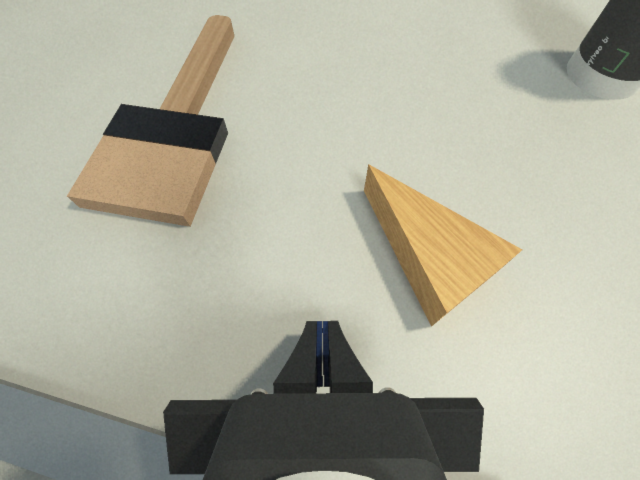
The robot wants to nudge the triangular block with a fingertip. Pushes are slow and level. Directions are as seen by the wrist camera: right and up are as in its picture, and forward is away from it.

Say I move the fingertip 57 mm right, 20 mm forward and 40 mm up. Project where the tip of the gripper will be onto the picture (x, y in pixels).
[436, 243]

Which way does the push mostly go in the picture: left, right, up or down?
right

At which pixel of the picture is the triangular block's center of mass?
[435, 248]

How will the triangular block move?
It slides along with almost no turn.

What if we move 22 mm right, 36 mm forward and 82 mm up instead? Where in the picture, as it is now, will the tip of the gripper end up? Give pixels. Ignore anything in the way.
[362, 168]

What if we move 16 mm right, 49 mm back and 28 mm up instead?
[373, 284]

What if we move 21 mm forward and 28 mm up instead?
[322, 268]

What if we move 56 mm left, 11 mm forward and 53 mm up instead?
[206, 217]

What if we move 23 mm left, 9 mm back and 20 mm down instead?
[267, 387]
